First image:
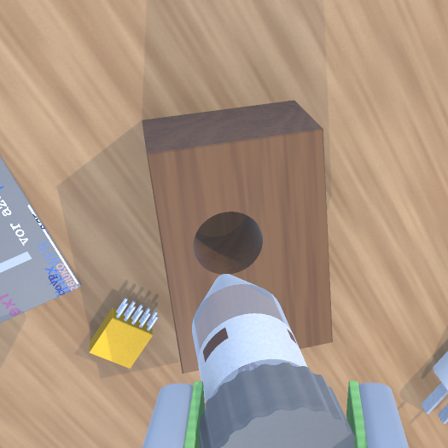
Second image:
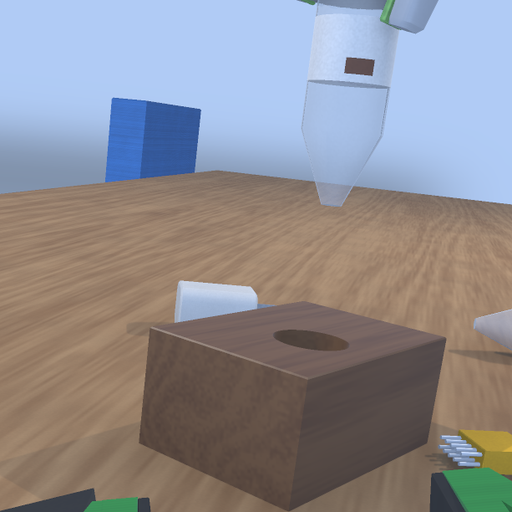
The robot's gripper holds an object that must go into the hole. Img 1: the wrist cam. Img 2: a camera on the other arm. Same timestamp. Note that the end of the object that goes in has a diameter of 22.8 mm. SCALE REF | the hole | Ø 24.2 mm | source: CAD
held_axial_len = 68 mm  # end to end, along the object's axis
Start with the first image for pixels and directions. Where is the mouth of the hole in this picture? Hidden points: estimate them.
[228, 243]

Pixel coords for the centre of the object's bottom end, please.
[225, 282]

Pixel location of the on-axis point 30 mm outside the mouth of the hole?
[244, 287]

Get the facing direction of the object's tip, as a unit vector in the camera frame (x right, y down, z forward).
[-0.24, -0.38, 0.89]

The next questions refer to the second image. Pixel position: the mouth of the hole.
[311, 339]

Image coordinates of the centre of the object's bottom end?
[331, 205]

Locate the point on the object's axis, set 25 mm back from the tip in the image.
[343, 116]

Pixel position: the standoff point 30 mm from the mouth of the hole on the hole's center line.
[324, 245]

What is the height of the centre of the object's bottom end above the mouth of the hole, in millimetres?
43.5

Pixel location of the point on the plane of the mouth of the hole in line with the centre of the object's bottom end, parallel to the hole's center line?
[309, 350]

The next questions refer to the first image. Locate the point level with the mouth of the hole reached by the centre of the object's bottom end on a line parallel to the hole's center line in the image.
[205, 217]

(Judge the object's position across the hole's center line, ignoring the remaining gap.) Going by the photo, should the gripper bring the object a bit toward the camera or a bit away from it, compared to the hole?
A bit away from the camera, 12.2 mm.
